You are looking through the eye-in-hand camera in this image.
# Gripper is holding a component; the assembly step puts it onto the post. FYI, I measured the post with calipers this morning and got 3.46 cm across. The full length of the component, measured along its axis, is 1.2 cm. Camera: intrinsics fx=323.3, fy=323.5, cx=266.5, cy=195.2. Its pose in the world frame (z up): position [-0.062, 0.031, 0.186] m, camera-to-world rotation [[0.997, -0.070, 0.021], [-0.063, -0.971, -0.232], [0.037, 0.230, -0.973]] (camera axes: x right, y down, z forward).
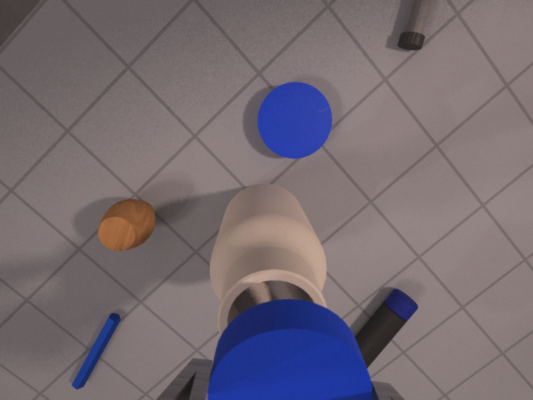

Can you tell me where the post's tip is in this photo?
(273, 321)
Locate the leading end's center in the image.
(286, 361)
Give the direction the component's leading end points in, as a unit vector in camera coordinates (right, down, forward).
[-0.01, -0.27, 0.96]
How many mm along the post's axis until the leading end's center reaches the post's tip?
12.8 mm
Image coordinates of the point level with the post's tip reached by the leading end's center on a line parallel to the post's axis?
(282, 331)
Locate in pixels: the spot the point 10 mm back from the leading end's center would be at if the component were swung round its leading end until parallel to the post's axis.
(290, 390)
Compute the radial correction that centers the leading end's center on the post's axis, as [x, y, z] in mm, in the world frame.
[-2.8, 3.6, 0.0]
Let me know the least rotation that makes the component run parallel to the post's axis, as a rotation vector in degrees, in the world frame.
[-3, 2, 0]
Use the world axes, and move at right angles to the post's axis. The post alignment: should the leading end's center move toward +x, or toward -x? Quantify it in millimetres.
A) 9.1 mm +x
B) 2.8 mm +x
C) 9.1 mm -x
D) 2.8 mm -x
D
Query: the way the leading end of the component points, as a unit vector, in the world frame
[0.03, 0.04, -1.00]
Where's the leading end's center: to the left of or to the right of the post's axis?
Right
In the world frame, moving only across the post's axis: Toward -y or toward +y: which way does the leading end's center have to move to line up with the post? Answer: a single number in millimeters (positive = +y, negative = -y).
3.6
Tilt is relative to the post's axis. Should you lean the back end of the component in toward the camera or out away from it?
toward
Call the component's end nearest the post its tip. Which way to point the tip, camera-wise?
Away from the camera.
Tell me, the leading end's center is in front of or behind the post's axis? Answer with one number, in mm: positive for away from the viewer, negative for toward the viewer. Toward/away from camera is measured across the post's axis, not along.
3.7
